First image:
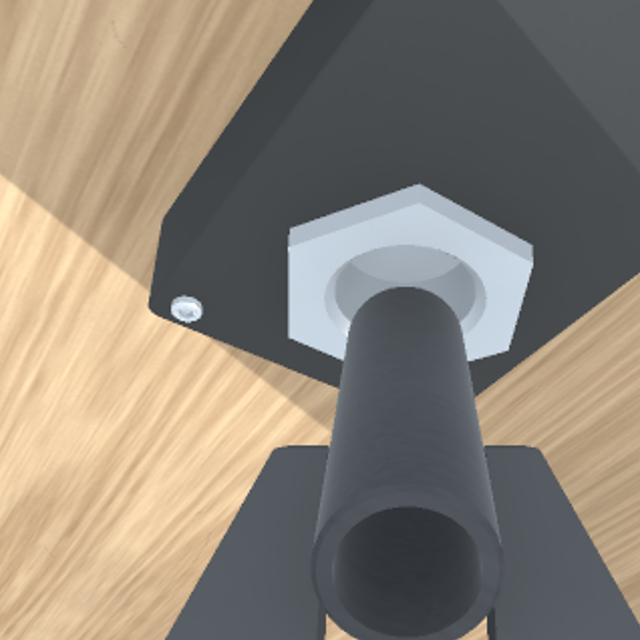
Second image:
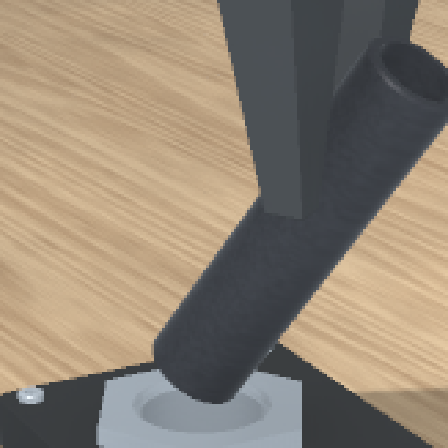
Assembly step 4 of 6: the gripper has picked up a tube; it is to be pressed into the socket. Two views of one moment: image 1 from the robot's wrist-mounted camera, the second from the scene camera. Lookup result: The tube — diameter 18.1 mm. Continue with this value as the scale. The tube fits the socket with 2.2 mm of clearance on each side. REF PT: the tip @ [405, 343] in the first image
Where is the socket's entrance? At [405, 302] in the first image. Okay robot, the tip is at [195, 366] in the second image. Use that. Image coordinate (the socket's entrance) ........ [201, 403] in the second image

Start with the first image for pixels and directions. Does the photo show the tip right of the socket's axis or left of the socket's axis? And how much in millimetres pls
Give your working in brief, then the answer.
Tip at [405, 343], socket at [405, 302]
Gap along the axis ≈ 7.2 mm
Pushed straight in, it lands at [405, 308]
Its miss has a component of 0.0 px left
Scale that way ≈ 6.29 px/mm
Offset = 0.0 / 6.29 = 0.0 mm
Answer: 0.0 mm
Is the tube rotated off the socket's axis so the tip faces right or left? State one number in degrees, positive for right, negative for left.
0
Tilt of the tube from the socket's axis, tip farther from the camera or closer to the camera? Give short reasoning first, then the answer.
If it were straight, the tube would be seen about 51° from end-on
It's seen about 17° from end-on
Its rear end leans 51 - 17 = 34° closer to the camera, so its tip points farther from the camera
Answer: Farther
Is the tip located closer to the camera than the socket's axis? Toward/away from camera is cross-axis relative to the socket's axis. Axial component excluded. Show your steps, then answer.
The first image: tip at [405, 343], socket at [405, 302]
The second image: tip at [195, 366], socket at [201, 403]
Let g be the gap along the axis, d the offset away from the first image's camera, and s the offset to the right in the first image
s ≈ 0.0 mm
In the first image it looks 6.3 mm out along the axis: 0.76 g + 0.65 d = 6.3
In the second image it looks -1.2 mm across the axis (right is positive): -0.89 d - 0.45 s = -1.2
Solving: g = 7.1 mm, d = 1.3 mm
Answer: No
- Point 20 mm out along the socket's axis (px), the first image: [405, 405]
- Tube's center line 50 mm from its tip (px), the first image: [406, 477]
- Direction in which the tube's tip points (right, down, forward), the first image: [0.00, -0.42, 0.91]
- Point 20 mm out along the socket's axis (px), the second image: [202, 302]
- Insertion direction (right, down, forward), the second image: [0.03, 0.86, 0.50]
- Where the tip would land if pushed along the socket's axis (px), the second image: [195, 402]
